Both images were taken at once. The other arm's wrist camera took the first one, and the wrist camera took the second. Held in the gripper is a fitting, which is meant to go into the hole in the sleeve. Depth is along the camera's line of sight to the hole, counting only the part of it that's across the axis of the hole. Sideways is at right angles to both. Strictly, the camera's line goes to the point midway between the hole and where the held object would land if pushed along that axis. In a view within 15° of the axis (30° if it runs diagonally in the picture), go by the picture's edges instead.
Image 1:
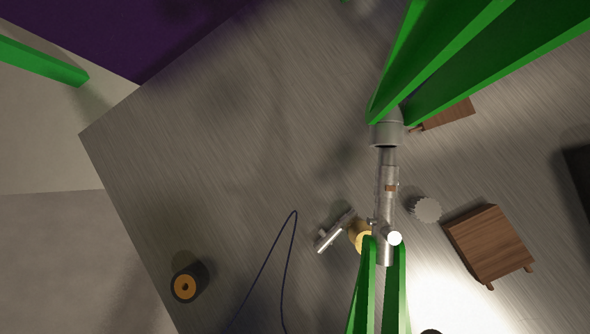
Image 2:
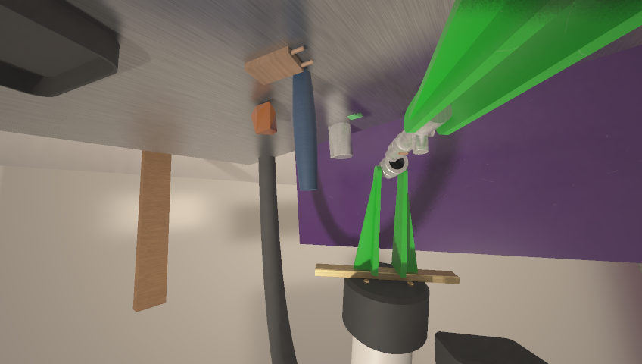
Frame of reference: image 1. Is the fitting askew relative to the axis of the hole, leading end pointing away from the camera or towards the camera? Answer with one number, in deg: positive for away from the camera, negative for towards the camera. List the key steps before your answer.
If it were straight, the fitting would be seen about 83° from end-on
It's seen about 85° from end-on
Its tail end leans 85 - 83 = 2° away from the camera, so its leading end points towards the camera
Final answer: -2
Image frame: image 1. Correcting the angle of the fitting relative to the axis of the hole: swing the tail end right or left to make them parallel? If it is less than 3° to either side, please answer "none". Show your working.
Leading end at (387, 148)
50 mm back along its center line: (382, 232)
If it were straight, that would be at (384, 234)
The difference has a component of 1.9 px left
At about 1.89 px/mm, that's 1.9 / 1.89 = 1.0 mm
Its tail end leans asin(1.0 / 50) = 1° that way, so its leading end points right
Final answer: none
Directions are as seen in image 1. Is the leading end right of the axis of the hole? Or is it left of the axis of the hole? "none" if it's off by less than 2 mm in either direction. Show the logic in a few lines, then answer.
Leading end at (387, 148), hole at (385, 146)
Gap along the axis ≈ 0.4 mm
Pushed straight in, it lands at (387, 147)
Its miss has a component of 2.8 px right
Scale that way ≈ 1.91 px/mm
Offset = 2.8 / 1.91 = 1.5 mm
Final answer: none
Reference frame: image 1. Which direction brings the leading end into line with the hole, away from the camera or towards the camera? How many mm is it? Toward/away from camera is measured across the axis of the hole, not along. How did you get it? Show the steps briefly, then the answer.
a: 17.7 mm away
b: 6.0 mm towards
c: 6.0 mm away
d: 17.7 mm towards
Image 1: leading end at (387, 148), hole at (385, 146)
Image 2: leading end at (392, 155), hole at (396, 161)
Let g be the gap along the axis, d the offset away from image 1's camera, and s the offset to the right in image 1
s ≈ 1.4 mm
In image 1 it looks 1.1 mm out along the axis: 0.99 g + 0.13 d = 1.1
In image 2 it looks -6.1 mm across the axis (down is positive): -0.96 d - 0.27 s = -6.1
Solving: g = 0.3 mm, d = 6.0 mm
Final answer: b
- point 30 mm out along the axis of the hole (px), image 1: (383, 199)
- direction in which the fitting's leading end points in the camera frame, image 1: [0.06, -1.00, -0.01]
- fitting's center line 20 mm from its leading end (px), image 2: (401, 145)
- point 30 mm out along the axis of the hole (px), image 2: (412, 150)
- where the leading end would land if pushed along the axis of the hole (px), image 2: (391, 155)
